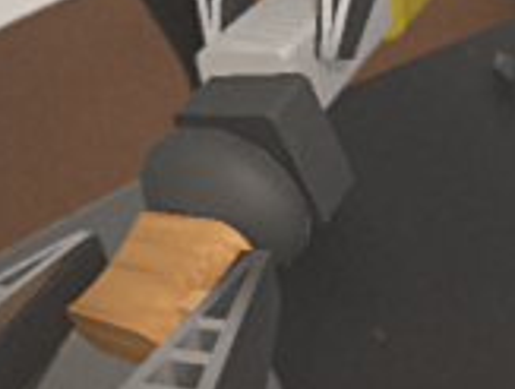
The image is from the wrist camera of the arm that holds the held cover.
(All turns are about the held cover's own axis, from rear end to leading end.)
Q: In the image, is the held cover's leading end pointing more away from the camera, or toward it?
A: Away
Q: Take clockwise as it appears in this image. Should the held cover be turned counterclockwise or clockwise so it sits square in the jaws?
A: Clockwise
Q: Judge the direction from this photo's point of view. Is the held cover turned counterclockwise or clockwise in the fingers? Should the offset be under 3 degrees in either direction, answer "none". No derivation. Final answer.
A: Counterclockwise
